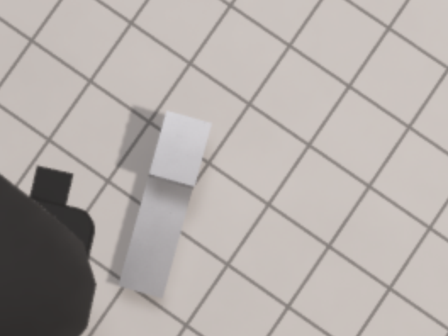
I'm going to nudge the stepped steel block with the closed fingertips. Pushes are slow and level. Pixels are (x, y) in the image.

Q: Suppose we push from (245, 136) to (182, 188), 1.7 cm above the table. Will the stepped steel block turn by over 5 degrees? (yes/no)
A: no
